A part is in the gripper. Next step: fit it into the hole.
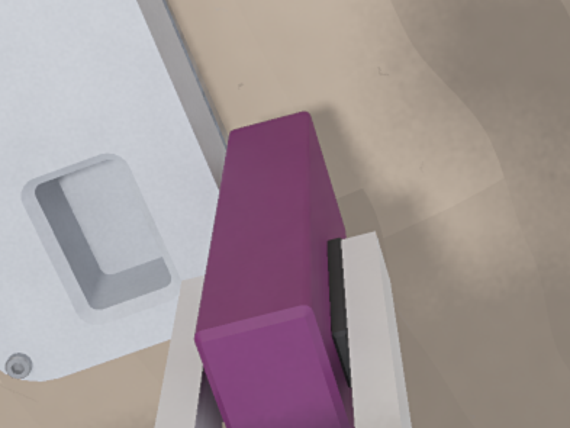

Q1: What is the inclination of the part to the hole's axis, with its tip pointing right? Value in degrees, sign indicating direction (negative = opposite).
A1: 1

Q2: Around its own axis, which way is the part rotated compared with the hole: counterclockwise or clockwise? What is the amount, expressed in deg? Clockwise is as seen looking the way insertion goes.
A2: Clockwise, 5°

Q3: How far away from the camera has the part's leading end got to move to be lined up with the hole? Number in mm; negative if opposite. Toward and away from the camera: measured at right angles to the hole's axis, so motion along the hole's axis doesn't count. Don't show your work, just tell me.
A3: 18

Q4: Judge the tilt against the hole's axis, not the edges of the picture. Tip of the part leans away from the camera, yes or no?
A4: No

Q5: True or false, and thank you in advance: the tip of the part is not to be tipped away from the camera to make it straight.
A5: False
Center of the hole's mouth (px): [102, 241]
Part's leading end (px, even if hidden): [288, 182]
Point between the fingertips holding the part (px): [286, 276]
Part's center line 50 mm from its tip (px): [282, 344]
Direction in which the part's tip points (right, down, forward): [-0.03, -0.31, 0.95]

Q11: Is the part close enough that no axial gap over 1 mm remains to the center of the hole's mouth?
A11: Yes
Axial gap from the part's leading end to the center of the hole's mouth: 1 mm
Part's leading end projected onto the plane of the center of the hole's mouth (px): [288, 180]
